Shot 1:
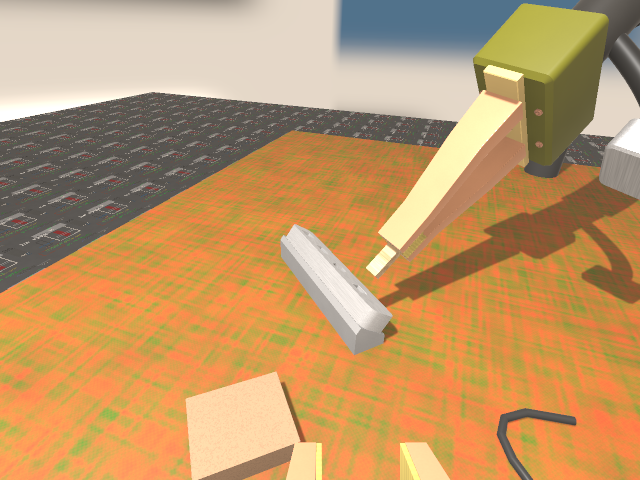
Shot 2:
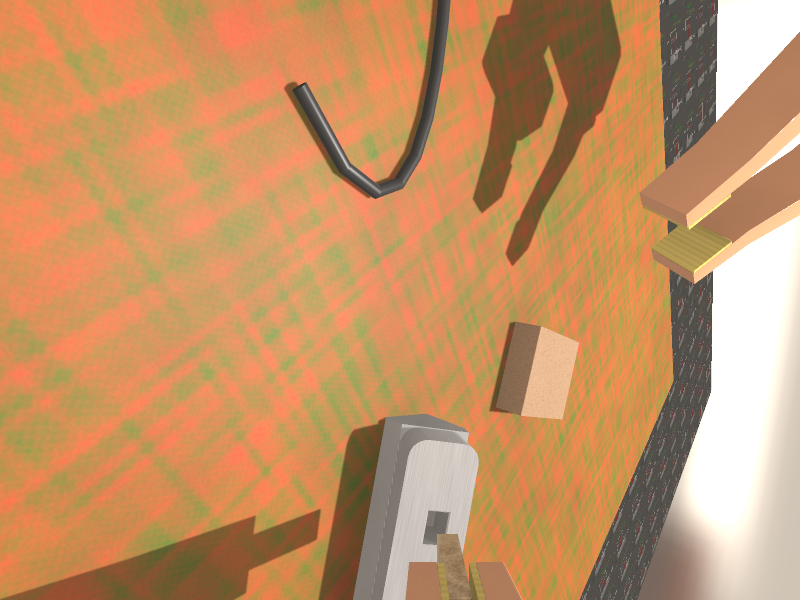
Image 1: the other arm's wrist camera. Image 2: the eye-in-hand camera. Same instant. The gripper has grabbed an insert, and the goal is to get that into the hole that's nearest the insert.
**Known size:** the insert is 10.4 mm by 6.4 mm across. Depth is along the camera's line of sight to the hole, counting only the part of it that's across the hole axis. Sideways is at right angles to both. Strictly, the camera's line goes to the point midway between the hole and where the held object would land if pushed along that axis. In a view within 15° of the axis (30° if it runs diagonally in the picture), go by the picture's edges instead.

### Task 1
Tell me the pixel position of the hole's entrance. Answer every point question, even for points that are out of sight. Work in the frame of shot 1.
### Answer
(359, 288)

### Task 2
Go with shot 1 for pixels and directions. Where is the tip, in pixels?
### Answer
(371, 273)

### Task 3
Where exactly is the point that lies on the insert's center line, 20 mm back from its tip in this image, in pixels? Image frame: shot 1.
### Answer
(390, 253)

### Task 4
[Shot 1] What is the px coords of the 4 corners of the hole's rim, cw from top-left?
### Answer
(352, 283), (358, 285), (367, 294), (360, 291)

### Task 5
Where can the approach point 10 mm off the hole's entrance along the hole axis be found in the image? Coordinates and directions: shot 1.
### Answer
(367, 277)

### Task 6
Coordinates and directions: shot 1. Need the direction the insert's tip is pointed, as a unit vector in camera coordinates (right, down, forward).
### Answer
[-0.67, 0.74, 0.04]

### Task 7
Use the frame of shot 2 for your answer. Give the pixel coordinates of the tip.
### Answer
(447, 549)

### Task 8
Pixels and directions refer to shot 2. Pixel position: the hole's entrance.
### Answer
(436, 528)

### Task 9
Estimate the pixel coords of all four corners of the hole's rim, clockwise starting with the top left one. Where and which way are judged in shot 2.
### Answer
(428, 511), (449, 513), (443, 546), (422, 544)

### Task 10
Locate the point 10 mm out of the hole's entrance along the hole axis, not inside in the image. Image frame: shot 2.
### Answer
(444, 544)

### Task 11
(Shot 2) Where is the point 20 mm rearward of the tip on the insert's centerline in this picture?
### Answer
(454, 590)

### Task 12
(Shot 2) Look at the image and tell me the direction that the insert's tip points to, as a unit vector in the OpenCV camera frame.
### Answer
[0.00, 0.00, 1.00]

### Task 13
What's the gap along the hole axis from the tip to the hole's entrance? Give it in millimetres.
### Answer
14.5 mm

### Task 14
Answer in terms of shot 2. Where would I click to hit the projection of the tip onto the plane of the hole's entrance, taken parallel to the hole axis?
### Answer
(434, 526)

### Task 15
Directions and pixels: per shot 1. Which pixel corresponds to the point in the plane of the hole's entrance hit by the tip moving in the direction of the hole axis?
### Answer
(360, 289)

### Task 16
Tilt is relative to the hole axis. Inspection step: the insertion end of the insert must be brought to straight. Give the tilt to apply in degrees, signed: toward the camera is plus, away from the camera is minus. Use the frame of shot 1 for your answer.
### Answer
-9°

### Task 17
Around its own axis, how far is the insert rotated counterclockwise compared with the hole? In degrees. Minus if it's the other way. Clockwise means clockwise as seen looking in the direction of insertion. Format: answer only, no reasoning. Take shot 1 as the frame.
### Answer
10

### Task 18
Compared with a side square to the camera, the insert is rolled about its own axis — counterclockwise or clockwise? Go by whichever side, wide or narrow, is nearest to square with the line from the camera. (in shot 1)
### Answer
Clockwise

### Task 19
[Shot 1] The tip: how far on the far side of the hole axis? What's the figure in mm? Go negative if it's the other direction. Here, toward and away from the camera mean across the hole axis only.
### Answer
-0.1

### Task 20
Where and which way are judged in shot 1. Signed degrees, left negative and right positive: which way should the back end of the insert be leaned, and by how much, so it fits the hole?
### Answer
-7°

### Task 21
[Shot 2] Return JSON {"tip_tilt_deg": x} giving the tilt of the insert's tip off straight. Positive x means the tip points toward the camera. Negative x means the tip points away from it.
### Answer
{"tip_tilt_deg": -7}

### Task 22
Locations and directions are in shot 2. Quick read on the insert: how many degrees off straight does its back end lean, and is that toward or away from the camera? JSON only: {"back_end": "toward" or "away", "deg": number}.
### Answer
{"back_end": "toward", "deg": 7}
